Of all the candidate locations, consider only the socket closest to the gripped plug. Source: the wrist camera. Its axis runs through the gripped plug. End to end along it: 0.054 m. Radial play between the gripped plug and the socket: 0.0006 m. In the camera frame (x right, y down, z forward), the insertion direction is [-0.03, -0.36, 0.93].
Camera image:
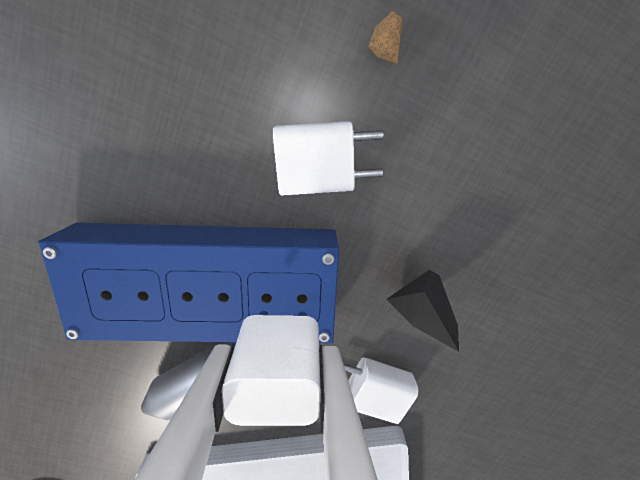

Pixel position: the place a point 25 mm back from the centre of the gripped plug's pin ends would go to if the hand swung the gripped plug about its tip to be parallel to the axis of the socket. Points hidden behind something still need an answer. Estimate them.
[279, 347]
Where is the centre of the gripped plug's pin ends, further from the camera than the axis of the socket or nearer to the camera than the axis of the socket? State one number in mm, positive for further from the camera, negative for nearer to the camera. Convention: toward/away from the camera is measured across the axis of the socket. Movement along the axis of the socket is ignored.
-0.2
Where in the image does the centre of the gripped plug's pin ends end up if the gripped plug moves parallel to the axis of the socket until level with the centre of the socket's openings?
[285, 298]
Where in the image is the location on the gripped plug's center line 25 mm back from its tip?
[278, 347]
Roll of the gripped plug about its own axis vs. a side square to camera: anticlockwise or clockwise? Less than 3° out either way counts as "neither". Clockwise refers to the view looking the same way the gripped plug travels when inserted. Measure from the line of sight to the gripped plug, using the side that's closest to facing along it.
Anticlockwise
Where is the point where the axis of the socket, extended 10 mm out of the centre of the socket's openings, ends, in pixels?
[283, 309]
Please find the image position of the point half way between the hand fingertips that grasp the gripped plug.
[277, 356]
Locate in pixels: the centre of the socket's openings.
[284, 298]
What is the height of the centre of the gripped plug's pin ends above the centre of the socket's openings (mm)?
14.8 mm
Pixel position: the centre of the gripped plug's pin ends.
[283, 314]
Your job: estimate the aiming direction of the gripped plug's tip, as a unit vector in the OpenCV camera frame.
[-0.03, -0.36, 0.93]
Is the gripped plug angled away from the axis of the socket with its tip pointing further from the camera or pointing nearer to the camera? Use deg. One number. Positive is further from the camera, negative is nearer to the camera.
0
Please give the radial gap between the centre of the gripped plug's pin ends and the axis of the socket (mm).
0.4 mm
